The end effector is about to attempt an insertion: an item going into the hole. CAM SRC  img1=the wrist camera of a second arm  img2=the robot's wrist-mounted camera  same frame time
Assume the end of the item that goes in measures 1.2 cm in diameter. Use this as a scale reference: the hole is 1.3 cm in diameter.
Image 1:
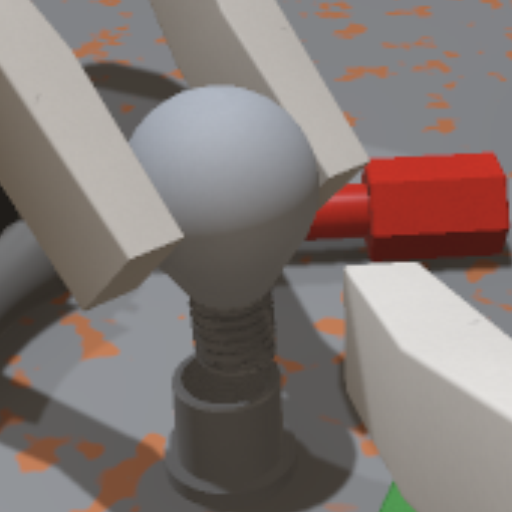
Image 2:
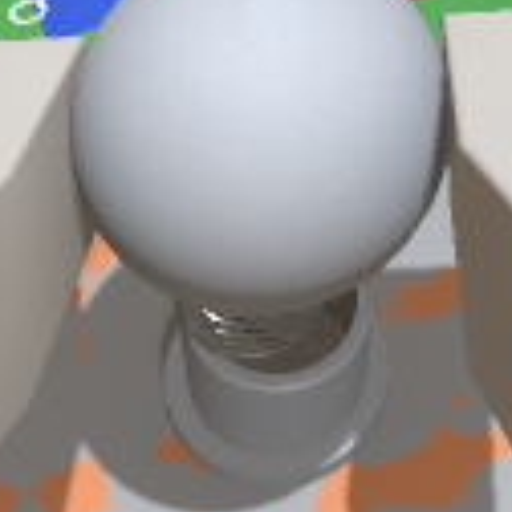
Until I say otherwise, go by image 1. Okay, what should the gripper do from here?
Swing the item's top 2.6° right, pivoting on its lower end. Shift the item 1.6 mm left and 2.1 mm to the near side. Then slide it straight in.
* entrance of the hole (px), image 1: (226, 375)
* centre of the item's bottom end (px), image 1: (236, 353)
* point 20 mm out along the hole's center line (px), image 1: (220, 255)
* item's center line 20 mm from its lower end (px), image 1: (224, 234)
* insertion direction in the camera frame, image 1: [0.03, 0.90, 0.43]
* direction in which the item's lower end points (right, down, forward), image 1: [0.07, 0.89, 0.44]
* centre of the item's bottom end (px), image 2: (248, 294)
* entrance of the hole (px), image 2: (279, 300)
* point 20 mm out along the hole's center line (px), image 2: (282, 177)
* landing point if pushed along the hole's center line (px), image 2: (248, 307)
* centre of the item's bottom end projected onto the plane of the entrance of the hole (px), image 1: (237, 366)
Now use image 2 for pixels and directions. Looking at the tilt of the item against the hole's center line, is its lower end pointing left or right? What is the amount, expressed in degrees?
2.4° left
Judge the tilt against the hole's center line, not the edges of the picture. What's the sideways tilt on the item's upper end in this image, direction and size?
Right, 2.4°
